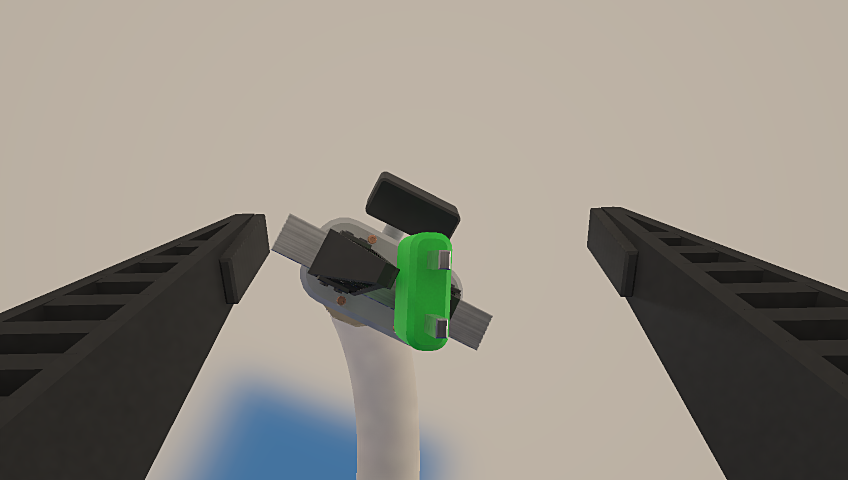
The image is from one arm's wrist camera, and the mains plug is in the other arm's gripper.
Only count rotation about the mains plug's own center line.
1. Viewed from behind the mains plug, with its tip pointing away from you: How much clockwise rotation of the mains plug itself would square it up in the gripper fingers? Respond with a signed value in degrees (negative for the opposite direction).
-24
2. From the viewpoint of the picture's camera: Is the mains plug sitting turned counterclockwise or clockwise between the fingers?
counterclockwise
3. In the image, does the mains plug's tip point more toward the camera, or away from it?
toward
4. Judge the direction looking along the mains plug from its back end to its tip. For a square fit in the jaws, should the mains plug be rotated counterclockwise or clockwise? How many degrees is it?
counterclockwise, 24°
